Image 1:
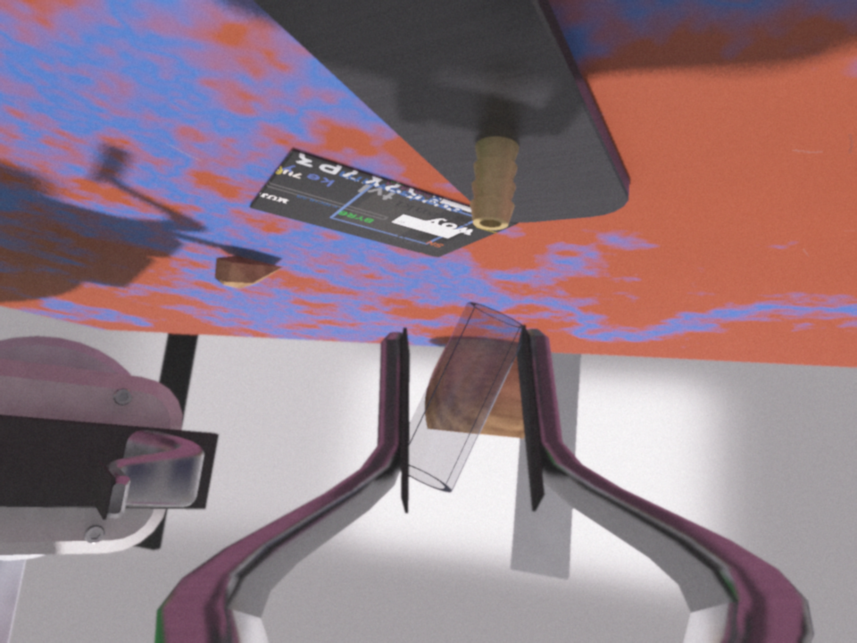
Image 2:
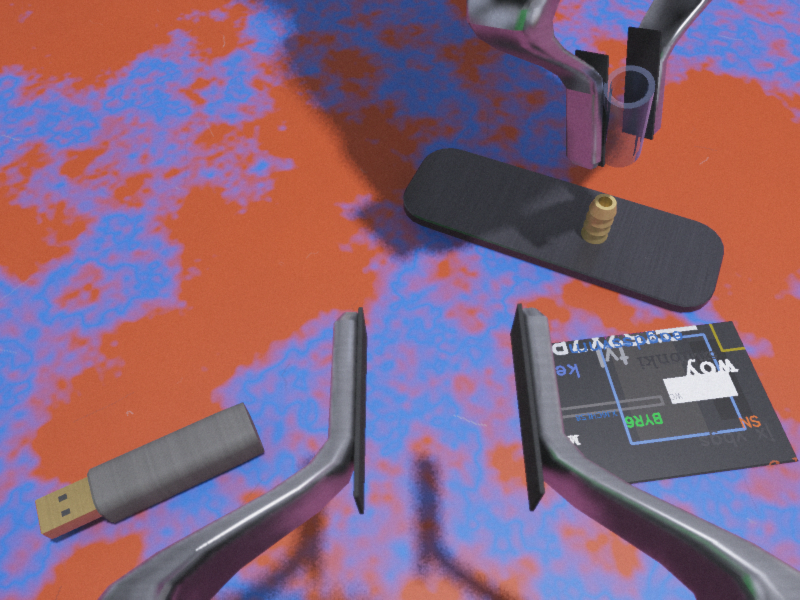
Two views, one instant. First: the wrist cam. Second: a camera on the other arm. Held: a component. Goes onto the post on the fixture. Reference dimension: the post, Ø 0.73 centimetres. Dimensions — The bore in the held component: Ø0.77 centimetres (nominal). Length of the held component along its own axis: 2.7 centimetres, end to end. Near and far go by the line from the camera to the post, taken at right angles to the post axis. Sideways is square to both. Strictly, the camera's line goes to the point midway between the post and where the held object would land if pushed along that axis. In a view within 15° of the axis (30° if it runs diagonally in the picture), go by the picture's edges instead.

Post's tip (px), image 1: (490,223)
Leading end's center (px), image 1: (497,315)
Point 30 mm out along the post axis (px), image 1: (474,408)
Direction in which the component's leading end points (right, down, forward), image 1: [0.43, -0.90, 0.07]
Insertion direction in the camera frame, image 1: [0.10, -0.98, 0.19]
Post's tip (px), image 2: (605,201)
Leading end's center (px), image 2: (619,149)
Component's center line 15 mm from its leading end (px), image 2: (624,117)
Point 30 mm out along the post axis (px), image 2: (636,112)
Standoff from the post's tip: 15.7 mm
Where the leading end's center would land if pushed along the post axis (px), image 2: (604,192)
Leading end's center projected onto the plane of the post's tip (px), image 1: (505,219)
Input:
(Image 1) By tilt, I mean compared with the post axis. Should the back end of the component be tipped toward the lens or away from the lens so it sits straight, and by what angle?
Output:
Toward the lens, 5°
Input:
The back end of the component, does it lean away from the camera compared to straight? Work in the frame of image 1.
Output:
Yes
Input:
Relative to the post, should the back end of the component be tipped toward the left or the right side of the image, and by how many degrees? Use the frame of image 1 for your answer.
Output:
Toward the right side, 20 degrees
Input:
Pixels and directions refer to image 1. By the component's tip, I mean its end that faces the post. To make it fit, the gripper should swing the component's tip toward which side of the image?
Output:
Left
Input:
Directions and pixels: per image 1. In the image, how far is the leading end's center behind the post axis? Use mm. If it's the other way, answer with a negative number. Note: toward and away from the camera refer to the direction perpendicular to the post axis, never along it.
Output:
-2.2
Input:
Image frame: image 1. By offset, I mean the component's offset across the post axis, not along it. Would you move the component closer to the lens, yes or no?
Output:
No
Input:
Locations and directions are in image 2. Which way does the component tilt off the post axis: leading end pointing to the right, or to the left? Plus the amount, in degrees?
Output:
5° right
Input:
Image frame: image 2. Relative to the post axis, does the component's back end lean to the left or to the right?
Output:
Left
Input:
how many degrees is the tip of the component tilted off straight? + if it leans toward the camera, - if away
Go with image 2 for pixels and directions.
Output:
-20°
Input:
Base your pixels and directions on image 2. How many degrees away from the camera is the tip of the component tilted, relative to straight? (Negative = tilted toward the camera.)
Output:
20°
